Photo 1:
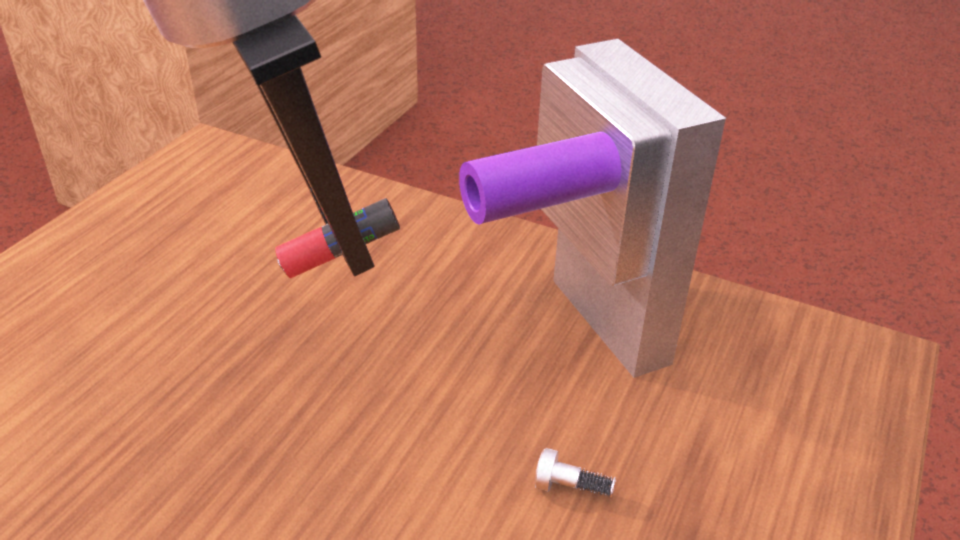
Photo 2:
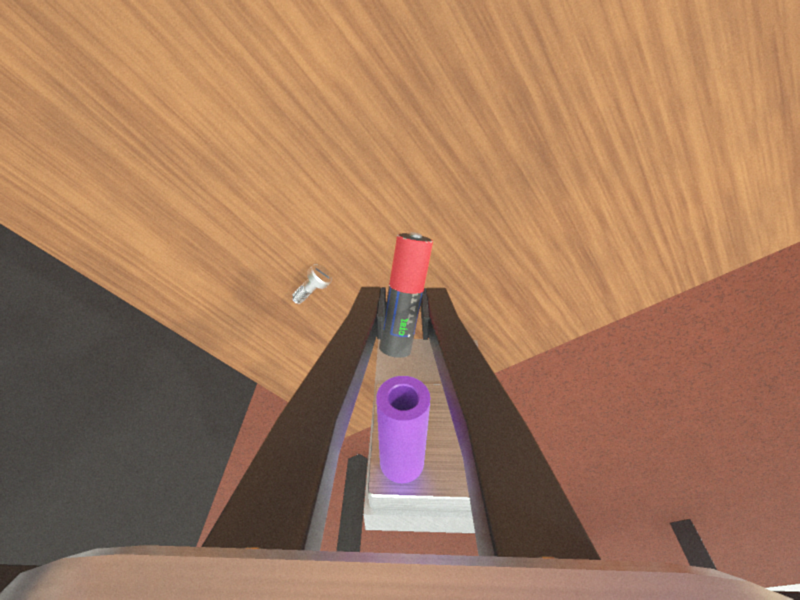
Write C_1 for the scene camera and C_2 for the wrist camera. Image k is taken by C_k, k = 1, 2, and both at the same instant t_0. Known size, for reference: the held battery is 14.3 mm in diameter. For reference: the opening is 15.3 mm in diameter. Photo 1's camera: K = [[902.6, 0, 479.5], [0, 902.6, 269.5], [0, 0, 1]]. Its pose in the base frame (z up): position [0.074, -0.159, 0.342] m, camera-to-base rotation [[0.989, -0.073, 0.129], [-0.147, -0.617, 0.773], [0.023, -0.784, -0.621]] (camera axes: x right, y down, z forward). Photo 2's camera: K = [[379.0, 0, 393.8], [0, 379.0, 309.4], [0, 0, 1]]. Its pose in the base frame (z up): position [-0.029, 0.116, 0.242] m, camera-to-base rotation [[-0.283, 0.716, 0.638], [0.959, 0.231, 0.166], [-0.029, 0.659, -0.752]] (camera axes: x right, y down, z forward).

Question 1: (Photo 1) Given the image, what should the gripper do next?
Swing the held battery's back end 11 degrees up in the image and 19 degrees toward the camera, pivoting on its tip. Shift the held battery 4.9 mm away from the camera. Then guide it straight in.
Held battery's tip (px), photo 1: (393, 213)
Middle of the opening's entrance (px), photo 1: (472, 193)
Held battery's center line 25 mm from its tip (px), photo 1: (338, 238)
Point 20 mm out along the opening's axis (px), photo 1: (429, 203)
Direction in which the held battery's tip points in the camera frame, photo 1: [0.91, -0.41, 0.00]
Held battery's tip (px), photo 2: (394, 350)
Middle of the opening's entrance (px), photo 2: (403, 397)
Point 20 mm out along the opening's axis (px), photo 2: (403, 371)
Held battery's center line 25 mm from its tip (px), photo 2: (404, 296)
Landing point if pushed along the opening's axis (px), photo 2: (394, 401)
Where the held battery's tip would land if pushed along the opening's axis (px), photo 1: (476, 193)
